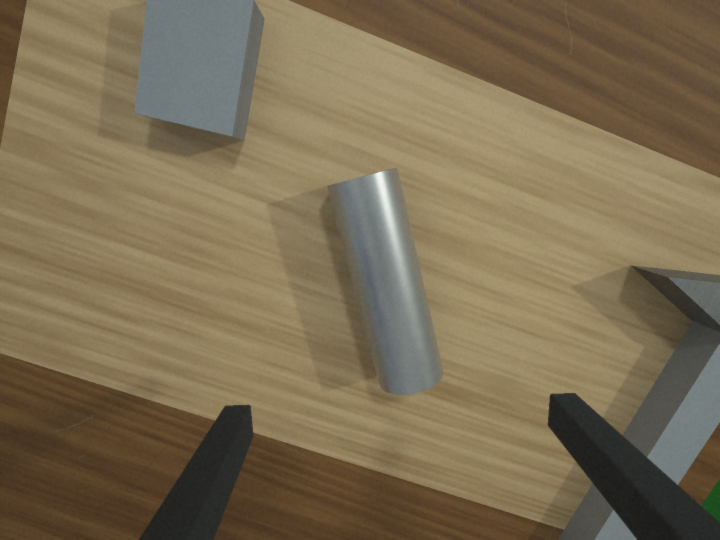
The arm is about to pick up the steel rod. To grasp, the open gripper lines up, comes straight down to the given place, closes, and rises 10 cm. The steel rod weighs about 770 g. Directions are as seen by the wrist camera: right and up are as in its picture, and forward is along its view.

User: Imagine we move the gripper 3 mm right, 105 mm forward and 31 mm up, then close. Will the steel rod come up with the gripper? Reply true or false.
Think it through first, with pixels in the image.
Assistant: Open fingertips: (312, 284) and (461, 279)
Their height above the table: 16 mm
Way in: clear.
The fingers overlap it by 19 mm from their tips.
Width at the pads: 36 mm
Once gripped, the pads press on it about 10° from head-on.
Weight: about 770 g
Center of mass: (387, 282), 1 mm horizontally from the middle of where it's gripped
The pads can hold that.
Answer: true

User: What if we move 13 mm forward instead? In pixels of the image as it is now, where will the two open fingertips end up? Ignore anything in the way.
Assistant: (263, 404) and (528, 395)

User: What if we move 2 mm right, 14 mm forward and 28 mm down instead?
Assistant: (273, 501) and (535, 491)

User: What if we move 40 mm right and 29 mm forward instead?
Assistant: (401, 388) and (632, 379)

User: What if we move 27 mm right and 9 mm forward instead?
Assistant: (359, 407) and (632, 397)

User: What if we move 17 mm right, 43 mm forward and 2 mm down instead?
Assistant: (331, 383) and (542, 376)

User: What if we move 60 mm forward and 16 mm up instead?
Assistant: (291, 326) and (480, 320)
